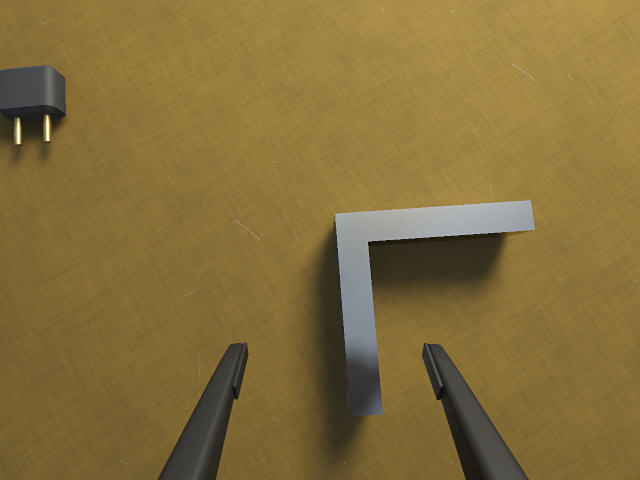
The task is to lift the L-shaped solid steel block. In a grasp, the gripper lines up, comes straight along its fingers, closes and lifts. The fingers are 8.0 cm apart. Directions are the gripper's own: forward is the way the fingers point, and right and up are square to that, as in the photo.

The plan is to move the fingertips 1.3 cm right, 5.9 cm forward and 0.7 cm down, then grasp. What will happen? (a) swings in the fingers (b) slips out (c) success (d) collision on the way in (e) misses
c
